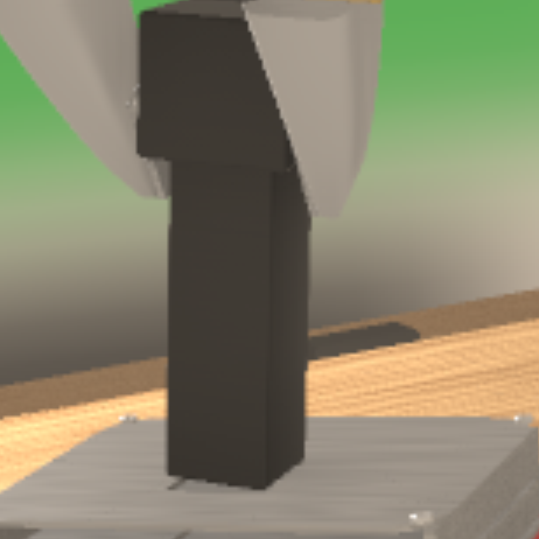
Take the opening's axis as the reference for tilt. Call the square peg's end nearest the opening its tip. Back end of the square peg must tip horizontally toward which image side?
Left
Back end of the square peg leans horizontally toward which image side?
Right
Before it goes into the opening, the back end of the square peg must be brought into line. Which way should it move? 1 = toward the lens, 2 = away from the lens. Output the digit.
2
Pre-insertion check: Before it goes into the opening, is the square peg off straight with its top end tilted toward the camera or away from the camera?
Its top end is tilted 4° toward the camera.
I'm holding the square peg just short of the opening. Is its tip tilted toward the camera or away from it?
Away from the camera.
